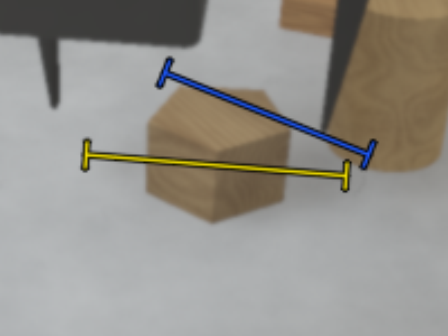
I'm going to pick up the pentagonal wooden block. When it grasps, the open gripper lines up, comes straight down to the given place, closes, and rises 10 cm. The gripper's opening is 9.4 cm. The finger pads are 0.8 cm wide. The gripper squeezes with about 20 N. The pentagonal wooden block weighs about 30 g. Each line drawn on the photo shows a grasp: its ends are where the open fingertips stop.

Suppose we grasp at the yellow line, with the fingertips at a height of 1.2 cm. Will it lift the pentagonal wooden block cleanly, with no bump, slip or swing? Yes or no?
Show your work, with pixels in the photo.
Open fingertips: (86, 154) and (346, 175)
Way in: clear.
The fingers overlap it by 1.8 cm from their tips.
Width at the pads: 5.0 cm
Once gripped, the pads press on it head-on.
Weight: about 30 g
Center of mass: (217, 150), 0.6 cm horizontally from the middle of where it's gripped
The pads can hold that.
Answer: Yes
